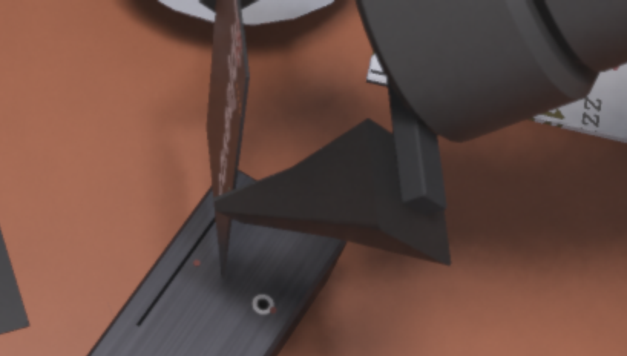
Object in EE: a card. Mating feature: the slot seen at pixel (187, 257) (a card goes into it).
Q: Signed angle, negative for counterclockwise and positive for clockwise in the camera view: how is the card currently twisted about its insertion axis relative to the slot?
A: -37°
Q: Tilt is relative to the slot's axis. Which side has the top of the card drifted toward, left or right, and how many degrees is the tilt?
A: Left, 5°
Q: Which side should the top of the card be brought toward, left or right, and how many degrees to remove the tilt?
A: Right, 5°
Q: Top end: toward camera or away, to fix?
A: toward
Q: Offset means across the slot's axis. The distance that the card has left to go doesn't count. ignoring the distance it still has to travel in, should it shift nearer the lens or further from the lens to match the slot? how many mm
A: nearer the lens, 13.9 mm
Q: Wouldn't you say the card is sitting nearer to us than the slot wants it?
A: No
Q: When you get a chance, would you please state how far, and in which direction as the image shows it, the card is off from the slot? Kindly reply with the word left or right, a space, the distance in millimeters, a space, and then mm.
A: right 4.3 mm
